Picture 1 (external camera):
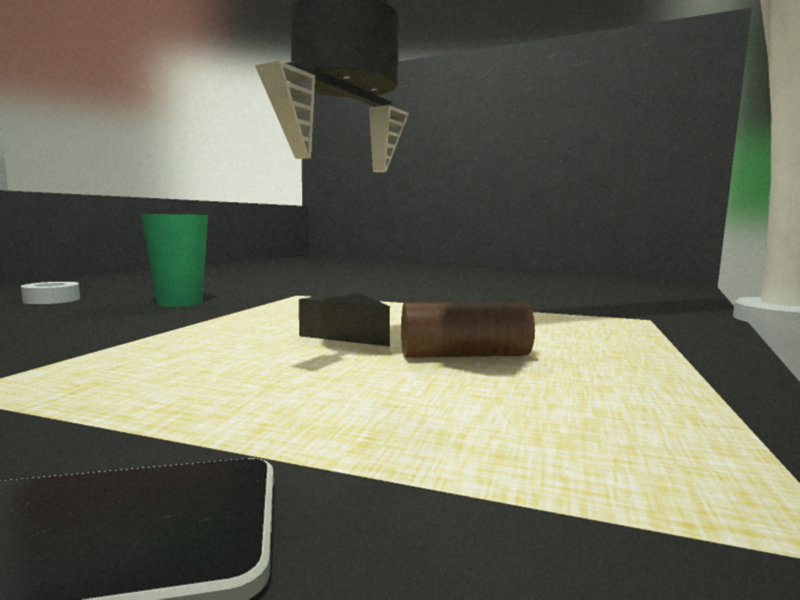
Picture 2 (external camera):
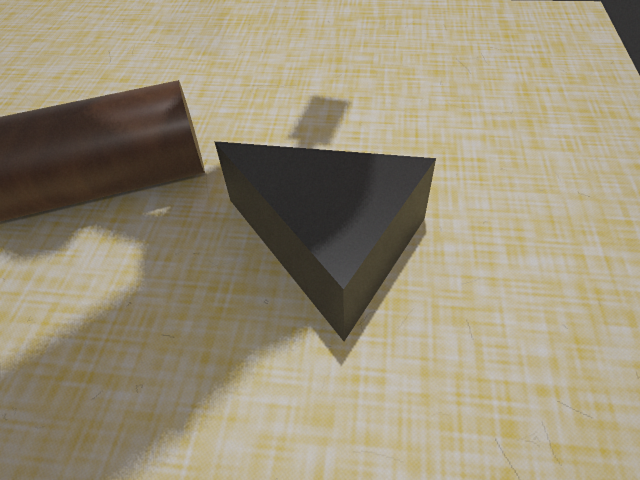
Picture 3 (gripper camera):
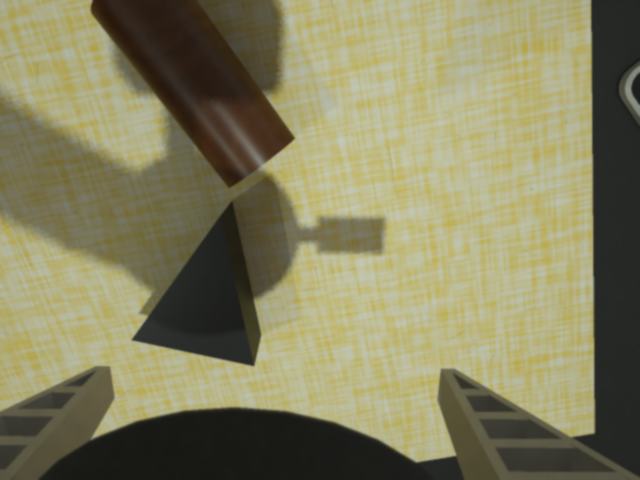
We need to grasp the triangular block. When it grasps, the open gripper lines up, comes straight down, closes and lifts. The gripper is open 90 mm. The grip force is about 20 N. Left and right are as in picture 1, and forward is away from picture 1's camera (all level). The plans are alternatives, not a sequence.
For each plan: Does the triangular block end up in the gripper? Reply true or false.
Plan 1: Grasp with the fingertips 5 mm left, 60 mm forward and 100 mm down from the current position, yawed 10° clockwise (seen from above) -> false
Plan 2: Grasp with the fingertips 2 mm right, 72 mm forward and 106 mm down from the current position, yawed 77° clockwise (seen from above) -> false
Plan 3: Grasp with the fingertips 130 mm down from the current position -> false
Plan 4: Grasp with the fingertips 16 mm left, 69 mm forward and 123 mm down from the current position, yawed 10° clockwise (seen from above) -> true
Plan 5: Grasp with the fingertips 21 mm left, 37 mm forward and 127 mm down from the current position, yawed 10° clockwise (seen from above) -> false
